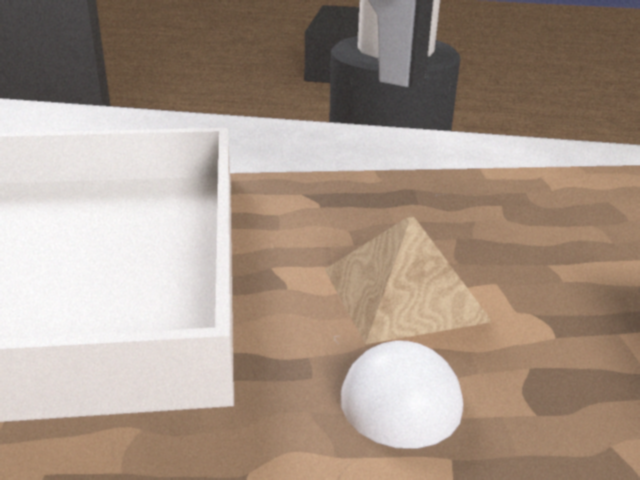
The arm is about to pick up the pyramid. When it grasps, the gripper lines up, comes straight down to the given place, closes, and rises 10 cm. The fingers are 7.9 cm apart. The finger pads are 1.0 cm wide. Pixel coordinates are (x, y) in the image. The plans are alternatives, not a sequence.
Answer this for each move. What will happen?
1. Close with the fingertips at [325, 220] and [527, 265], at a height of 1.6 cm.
It slips out of the fingers as they lift.
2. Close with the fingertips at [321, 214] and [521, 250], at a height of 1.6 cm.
It slips out of the fingers as they lift.
